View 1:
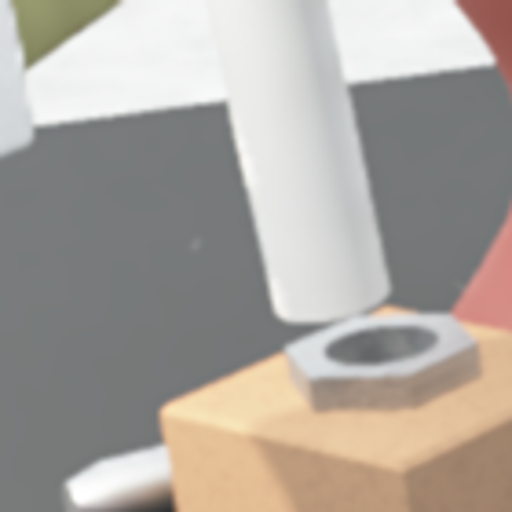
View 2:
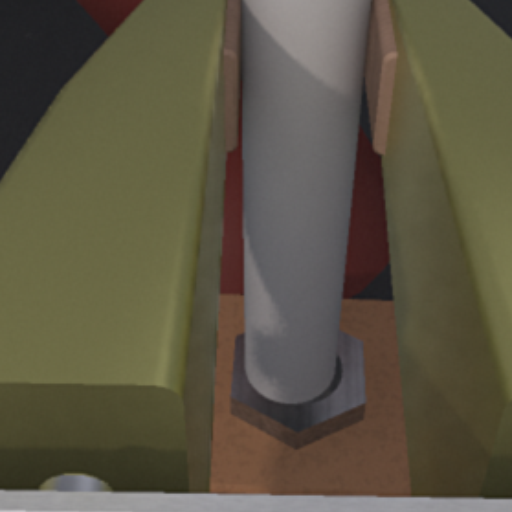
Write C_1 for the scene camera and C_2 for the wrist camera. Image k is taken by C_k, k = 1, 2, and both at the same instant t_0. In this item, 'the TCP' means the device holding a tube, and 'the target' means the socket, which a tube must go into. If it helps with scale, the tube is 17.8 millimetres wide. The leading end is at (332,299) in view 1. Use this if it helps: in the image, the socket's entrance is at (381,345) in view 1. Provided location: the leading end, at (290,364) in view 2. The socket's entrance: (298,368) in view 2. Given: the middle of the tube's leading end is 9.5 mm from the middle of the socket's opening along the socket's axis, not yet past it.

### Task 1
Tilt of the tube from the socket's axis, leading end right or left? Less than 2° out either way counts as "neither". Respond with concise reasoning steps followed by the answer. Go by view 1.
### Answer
Leading end at (332,299)
30 mm back along its center line: (292,113)
If it were straight, that would be at (303,109)
The difference has a component of 11.7 px left
At about 6.67 px/mm, that's 11.7 / 6.67 = 1.8 mm
Its tail end leans asin(1.8 / 30) = 3° that way, so its leading end points right
So: right
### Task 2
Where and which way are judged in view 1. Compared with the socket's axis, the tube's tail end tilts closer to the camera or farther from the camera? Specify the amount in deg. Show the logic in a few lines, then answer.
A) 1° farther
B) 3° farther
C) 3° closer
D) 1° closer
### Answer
Leading end at (332,299)
30 mm back along its center line: (292,113)
If it were straight, that would be at (303,109)
The difference has a component of 2.5 px closer to the camera
At about 1.78 px/mm, that's 2.5 / 1.78 = 1.4 mm
Its tail end leans asin(1.4 / 30) = 3° that way, so its leading end points farther from the camera
So: C
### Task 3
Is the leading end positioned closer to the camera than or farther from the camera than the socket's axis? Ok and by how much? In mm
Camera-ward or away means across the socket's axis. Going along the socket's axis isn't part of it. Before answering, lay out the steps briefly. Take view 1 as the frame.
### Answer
View 1: leading end at (332,299), socket at (381,345)
View 2: leading end at (290,364), socket at (298,368)
Let g be the gap along the axis, d the offset away from view 1's camera, and s the offset to the right in view 1
s ≈ -6.3 mm
In view 1 it looks 8.0 mm out along the axis: 0.95 g + 0.33 d = 8.0
In view 2 it looks -1.7 mm across the axis (right is positive): -0.76 d + 0.65 s = -1.7
Solving: g = 9.5 mm, d = -3.2 mm
So: closer, 3.2 mm
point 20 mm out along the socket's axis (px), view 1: (362,222)
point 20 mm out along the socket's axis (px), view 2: (302,302)
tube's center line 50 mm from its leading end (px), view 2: (297,185)
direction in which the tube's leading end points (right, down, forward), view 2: [-0.01, 0.73, 0.68]
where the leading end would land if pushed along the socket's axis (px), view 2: (288,394)
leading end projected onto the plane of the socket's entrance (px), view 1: (341,357)
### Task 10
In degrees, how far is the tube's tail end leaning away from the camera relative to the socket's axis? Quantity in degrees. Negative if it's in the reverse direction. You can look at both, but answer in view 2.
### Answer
-4
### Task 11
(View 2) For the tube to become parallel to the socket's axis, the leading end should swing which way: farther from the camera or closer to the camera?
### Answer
closer
